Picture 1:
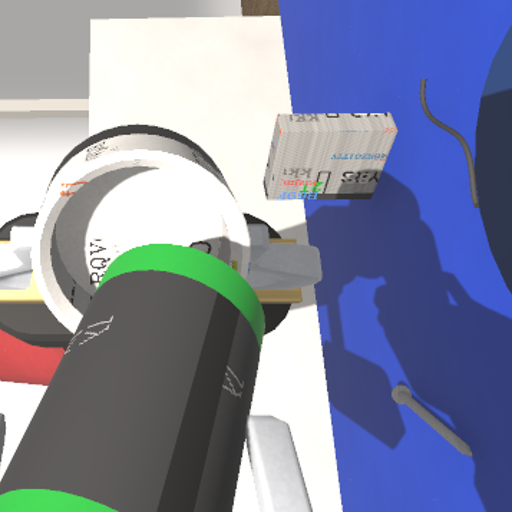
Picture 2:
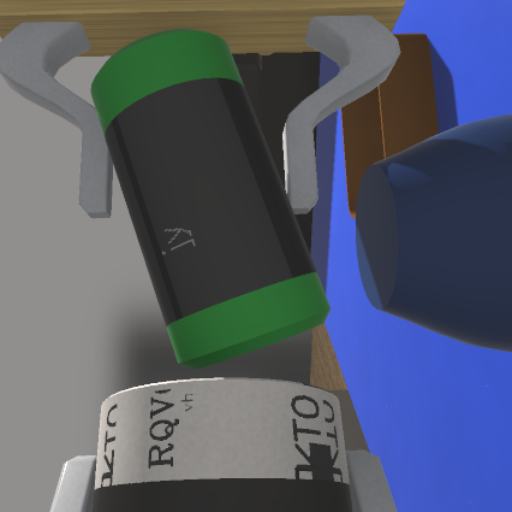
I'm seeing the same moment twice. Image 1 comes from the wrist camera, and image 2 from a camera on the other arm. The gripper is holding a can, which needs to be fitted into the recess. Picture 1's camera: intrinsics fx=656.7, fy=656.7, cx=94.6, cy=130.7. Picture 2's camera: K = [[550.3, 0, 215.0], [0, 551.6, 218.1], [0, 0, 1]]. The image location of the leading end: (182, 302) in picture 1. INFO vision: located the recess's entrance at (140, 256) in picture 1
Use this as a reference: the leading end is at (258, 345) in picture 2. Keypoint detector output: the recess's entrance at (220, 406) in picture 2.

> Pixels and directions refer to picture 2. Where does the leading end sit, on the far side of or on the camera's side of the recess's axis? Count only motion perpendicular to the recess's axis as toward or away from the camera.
camera's side
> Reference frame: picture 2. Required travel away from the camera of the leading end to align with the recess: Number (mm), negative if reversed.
5
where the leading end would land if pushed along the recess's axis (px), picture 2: (261, 400)
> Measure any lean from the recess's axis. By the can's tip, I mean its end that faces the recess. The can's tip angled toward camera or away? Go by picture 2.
away
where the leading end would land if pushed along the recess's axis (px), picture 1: (177, 279)
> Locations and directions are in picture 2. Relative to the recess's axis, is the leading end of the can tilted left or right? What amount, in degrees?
right, 18°
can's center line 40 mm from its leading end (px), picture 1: (114, 503)
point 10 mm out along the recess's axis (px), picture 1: (142, 278)
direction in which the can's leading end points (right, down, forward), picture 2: [0.33, 0.92, -0.20]
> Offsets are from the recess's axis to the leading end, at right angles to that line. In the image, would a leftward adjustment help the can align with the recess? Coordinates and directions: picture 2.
Yes
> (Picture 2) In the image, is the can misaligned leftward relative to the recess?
No
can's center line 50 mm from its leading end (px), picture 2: (175, 114)
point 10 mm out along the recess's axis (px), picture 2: (219, 354)
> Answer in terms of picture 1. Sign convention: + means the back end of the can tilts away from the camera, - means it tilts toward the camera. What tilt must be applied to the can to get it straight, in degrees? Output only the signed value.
-15
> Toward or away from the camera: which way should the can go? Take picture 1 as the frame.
Toward the camera
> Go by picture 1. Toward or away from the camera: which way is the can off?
Away from the camera
